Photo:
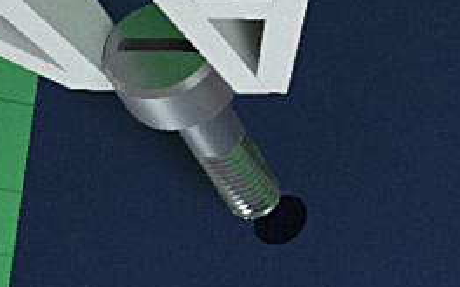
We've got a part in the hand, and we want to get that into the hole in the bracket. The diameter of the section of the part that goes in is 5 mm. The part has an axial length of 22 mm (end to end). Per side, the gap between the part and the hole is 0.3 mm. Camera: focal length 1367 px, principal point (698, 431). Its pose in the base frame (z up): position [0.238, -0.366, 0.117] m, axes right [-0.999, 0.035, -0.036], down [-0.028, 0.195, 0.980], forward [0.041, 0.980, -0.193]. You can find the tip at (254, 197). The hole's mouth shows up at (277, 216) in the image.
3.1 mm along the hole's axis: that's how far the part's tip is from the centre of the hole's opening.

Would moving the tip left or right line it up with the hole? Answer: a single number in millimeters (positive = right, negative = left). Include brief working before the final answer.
Tip at (254, 197), hole at (277, 216)
Gap along the axis ≈ 3.1 mm
Pushed straight in, it lands at (266, 209)
Its miss has a component of 11.8 px left
Scale that way ≈ 10.48 px/mm
Offset = 11.8 / 10.48 = 1.1 mm
So: 1.1
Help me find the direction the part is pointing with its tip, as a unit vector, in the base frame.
[-0.02, 0.98, 0.20]
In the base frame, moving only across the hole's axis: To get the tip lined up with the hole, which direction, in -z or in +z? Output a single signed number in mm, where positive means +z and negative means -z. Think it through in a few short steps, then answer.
Move right ≈ 1.1 mm, along [-1.00, 0.00, -0.04]
Move down in the image ≈ 0.7 mm, along [-0.04, 0.00, 1.00]
z: 1.1 × -0.04 + 0.7 × 1.0 = 0.7 mm
So: 0.7
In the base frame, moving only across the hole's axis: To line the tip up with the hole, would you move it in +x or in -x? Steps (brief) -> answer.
Move right ≈ 1.1 mm, along [-1.00, 0.00, -0.04]
Move down in the image ≈ 0.7 mm, along [-0.04, 0.00, 1.00]
x: 1.1 × -1.0 + 0.7 × -0.04 = -1.1 mm
So: -x
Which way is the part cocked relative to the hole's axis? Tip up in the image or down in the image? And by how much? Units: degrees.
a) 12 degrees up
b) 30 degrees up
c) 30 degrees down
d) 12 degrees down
d
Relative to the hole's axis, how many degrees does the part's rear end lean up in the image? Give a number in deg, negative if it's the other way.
12
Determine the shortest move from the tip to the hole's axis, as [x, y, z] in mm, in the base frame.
[-1.2, 0.0, 0.7]
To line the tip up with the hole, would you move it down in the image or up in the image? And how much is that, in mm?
down, 0.7 mm
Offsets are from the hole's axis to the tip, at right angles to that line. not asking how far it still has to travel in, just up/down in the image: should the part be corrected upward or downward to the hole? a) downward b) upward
a
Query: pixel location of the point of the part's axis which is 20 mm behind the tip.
(167, 58)
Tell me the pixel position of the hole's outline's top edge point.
(279, 188)
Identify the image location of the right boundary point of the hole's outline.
(306, 216)
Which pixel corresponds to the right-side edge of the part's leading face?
(280, 196)
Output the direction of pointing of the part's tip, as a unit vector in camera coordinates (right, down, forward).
[0.04, 0.39, 0.92]
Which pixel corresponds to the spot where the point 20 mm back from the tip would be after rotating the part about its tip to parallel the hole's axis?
(164, 104)
